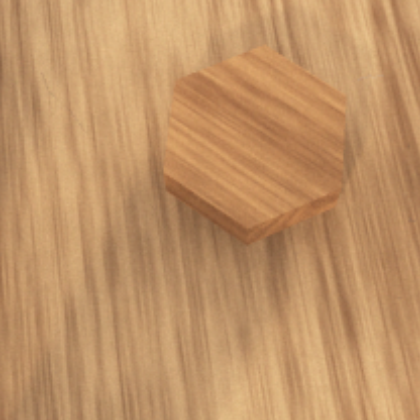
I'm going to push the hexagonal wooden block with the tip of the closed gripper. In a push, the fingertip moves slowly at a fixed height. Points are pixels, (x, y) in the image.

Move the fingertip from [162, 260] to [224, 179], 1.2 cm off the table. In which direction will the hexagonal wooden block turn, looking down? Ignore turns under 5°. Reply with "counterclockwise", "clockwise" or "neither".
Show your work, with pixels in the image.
In the image, it goes mostly up.
The center of mass is at [255, 143].
The push's line passes through the center of mass.
Pushing up, through the center of mass, slides it with almost no turn.
Answer: neither
